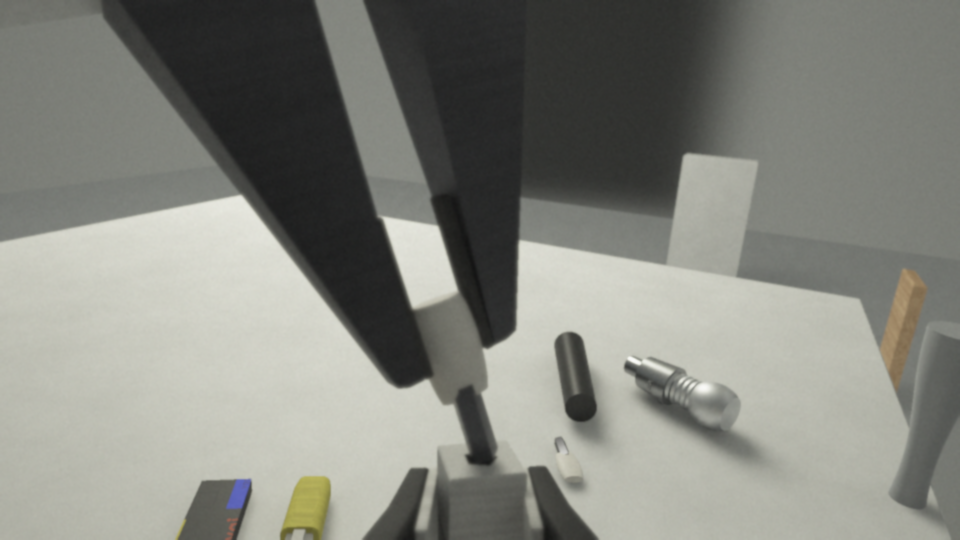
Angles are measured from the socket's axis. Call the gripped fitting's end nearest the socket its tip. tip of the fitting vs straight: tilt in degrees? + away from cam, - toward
+4°
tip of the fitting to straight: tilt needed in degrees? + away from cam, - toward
-4°
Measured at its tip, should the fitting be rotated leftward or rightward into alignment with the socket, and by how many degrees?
Leftward, 17°
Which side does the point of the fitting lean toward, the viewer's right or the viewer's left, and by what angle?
The viewer's right, 17°
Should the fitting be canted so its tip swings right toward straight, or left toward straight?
Left
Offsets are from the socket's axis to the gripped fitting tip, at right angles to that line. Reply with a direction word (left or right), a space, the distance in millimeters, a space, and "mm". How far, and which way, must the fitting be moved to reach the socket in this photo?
left 0.9 mm
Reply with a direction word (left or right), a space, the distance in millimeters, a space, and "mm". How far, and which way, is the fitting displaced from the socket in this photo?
right 0.9 mm
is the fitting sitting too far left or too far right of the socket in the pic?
too far right
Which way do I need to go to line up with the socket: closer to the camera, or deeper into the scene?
Deeper into the scene.
